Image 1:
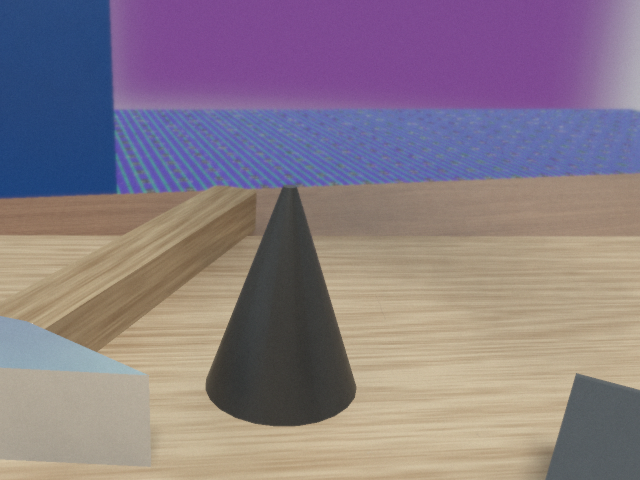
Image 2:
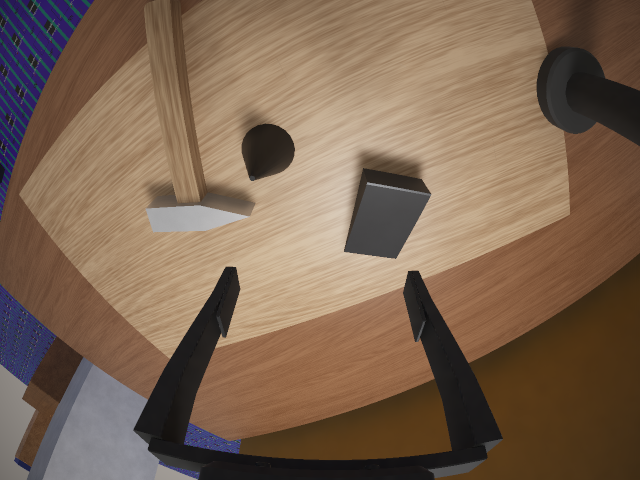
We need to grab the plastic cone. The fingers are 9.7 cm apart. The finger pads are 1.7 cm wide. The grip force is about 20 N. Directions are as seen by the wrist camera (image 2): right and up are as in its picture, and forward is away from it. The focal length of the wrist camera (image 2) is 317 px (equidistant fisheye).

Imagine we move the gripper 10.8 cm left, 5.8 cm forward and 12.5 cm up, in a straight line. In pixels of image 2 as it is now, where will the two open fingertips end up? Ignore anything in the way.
(144, 124) and (247, 115)

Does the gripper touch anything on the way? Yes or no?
No

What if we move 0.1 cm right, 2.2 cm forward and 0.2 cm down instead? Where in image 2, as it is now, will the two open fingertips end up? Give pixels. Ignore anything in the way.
(249, 276) and (398, 279)

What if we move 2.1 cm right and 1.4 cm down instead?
(274, 302) and (437, 304)
